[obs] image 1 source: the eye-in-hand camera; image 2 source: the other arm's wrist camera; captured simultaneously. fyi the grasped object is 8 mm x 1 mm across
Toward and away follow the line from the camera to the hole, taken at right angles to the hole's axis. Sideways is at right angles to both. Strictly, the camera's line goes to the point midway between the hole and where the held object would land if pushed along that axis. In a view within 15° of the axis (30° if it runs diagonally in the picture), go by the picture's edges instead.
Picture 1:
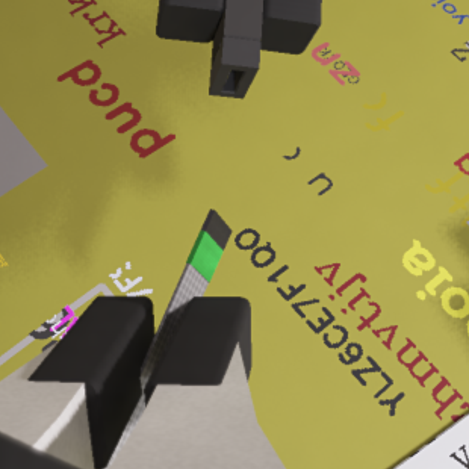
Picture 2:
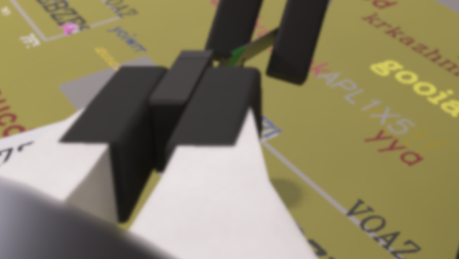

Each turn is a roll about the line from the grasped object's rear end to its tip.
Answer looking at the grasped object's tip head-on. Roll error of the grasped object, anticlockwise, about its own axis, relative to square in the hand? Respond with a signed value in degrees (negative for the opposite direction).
-16
